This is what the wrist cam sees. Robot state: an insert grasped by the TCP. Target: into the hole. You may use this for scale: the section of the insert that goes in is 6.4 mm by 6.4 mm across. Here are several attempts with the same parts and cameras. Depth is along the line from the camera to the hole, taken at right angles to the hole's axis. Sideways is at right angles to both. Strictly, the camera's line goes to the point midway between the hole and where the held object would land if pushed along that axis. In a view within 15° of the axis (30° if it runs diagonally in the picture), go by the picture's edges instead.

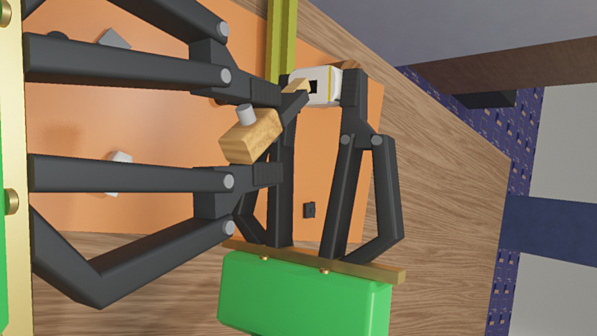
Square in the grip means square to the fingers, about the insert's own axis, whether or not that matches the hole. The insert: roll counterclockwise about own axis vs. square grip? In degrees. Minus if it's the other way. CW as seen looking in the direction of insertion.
-6
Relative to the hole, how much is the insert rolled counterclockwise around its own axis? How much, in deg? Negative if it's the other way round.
-2
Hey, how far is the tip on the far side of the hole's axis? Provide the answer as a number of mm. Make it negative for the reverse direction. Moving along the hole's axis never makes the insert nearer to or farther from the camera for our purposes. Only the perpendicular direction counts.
-1.8
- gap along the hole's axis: 10.5 mm

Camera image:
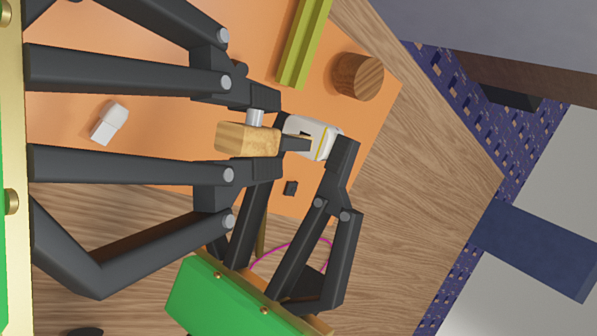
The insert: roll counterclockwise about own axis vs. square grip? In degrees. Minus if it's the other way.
-14
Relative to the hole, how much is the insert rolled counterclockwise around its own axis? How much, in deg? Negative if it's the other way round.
+8
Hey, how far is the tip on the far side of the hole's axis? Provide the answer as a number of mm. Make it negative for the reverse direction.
-5.5
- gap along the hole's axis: 4.3 mm

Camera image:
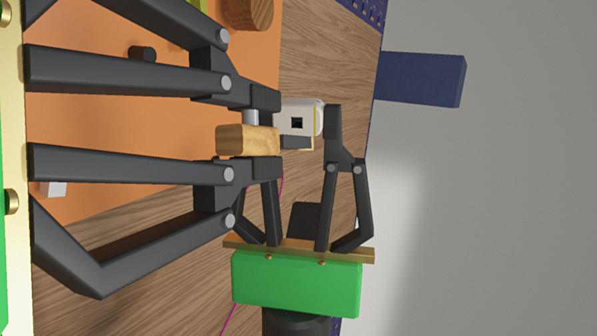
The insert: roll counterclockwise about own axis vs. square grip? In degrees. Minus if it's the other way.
0
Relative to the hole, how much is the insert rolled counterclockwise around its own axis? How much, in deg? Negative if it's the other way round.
+9
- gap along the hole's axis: 30.1 mm

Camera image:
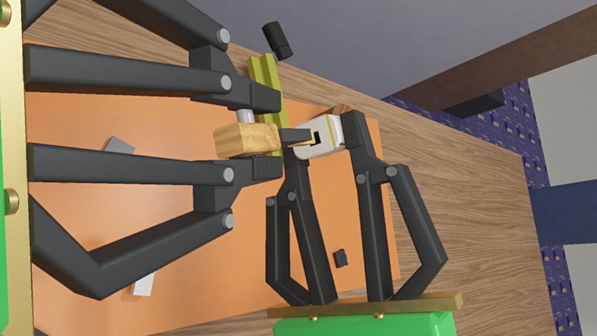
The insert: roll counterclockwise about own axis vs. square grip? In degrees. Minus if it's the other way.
+10
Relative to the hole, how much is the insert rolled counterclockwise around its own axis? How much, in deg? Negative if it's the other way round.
-4
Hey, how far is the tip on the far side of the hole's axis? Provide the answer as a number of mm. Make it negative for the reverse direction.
-3.1
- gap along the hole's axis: 10.4 mm

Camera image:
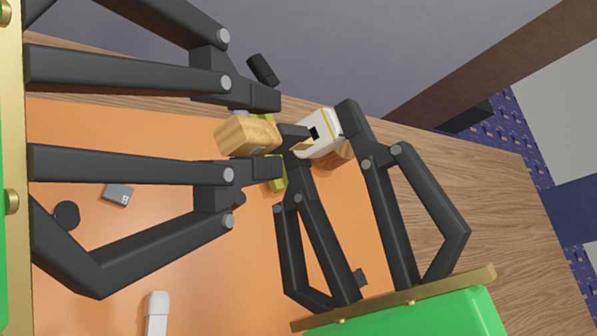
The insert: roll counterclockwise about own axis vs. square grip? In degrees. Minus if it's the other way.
+27
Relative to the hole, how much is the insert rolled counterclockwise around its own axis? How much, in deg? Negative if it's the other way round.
+3
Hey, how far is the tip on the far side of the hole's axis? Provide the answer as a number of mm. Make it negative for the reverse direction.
-1.9
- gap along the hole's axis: 6.5 mm
